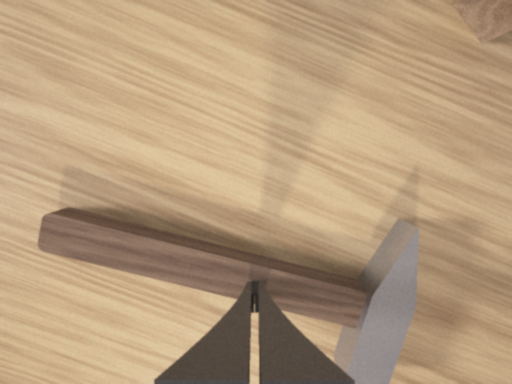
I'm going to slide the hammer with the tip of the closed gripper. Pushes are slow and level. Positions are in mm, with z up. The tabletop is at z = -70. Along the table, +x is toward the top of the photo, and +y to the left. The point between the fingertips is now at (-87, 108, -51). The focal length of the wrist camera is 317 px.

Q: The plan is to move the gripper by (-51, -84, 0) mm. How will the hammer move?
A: It slides, and turns counterclockwise by about 40° (seen from above).

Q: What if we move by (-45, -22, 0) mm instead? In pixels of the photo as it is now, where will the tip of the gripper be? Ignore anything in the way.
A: (295, 367)

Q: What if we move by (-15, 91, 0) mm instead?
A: (85, 316)
